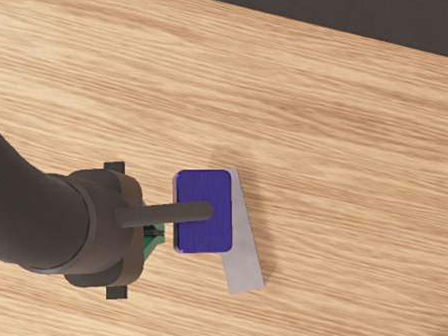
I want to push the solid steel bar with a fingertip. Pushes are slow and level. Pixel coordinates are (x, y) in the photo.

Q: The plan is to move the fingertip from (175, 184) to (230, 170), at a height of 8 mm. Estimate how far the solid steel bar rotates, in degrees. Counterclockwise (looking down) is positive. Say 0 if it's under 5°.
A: -26
